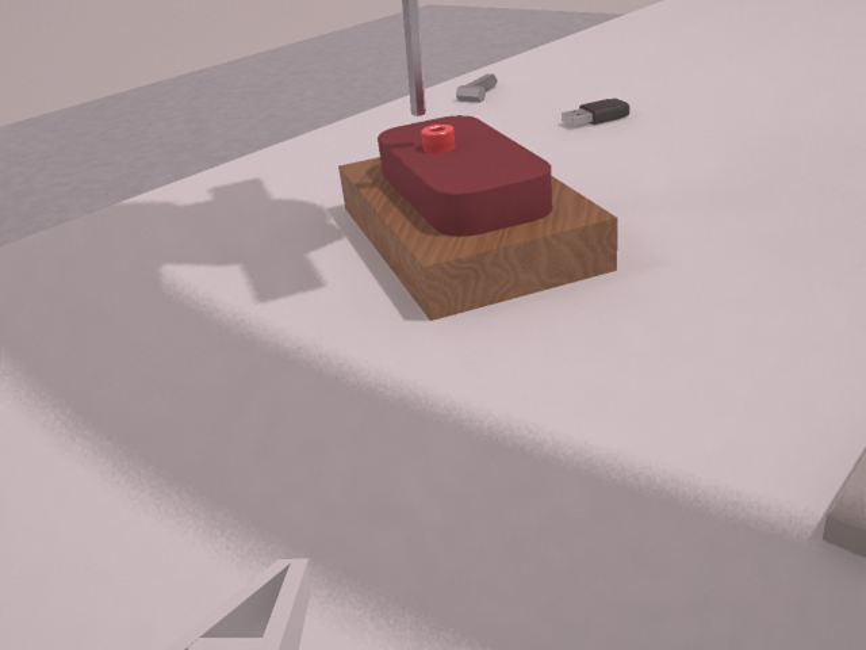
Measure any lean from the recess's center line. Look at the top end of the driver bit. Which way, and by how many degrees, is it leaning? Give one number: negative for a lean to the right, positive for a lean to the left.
-2°

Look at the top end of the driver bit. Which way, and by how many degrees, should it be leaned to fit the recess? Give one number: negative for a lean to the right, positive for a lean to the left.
+2°

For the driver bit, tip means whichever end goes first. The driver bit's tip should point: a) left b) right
b

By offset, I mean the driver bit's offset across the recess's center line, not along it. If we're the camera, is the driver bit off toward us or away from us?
away from us

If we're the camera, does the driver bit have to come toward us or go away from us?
toward us

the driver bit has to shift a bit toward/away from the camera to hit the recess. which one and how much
toward, 6 mm

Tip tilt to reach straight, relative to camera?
7° toward the camera.

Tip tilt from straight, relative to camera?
7° away from the camera.

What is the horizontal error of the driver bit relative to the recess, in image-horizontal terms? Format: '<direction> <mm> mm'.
left 6 mm
